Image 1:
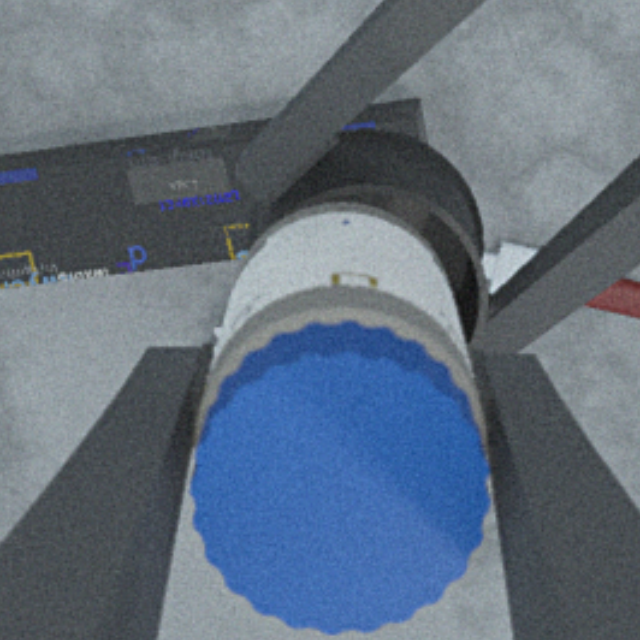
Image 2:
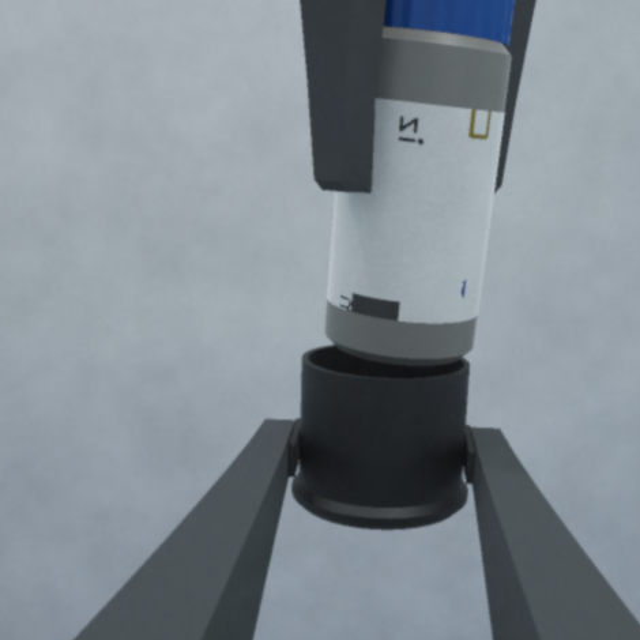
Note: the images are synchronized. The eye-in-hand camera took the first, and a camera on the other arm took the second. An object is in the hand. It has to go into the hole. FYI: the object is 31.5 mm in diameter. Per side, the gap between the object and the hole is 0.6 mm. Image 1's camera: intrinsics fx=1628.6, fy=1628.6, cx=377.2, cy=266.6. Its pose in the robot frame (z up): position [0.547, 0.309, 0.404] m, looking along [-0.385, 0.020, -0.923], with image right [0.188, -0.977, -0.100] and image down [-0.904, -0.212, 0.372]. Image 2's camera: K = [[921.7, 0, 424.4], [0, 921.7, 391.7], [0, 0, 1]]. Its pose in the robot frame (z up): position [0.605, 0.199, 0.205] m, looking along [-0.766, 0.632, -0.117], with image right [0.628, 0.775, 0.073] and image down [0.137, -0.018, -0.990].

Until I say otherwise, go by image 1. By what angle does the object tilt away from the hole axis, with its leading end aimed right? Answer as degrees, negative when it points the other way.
0

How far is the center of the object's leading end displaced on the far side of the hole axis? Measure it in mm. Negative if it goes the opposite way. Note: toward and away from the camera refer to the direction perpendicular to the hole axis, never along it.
0

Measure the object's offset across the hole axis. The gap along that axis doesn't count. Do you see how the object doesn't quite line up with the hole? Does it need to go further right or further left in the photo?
It needs to go further right.

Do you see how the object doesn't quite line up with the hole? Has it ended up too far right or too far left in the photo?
It's ended up too far left.

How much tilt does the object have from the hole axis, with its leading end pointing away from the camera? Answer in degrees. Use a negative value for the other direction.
4

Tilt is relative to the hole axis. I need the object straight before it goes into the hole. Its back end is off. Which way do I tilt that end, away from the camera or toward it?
Away from the camera.
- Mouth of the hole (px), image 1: (367,301)
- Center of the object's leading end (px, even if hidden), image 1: (341,307)
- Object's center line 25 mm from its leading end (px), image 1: (341,357)
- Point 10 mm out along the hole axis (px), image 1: (367,325)
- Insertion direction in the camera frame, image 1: [-0.01, -0.31, 0.95]
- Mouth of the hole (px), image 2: (386,359)
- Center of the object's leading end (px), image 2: (398,346)
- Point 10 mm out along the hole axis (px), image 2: (388,312)
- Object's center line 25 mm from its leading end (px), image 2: (410,228)
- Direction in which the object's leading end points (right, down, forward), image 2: [-0.11, 0.95, 0.30]
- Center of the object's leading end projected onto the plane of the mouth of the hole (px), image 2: (397,357)
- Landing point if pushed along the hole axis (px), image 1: (341,302)

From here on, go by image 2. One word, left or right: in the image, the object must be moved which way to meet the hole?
left

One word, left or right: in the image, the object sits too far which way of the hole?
right
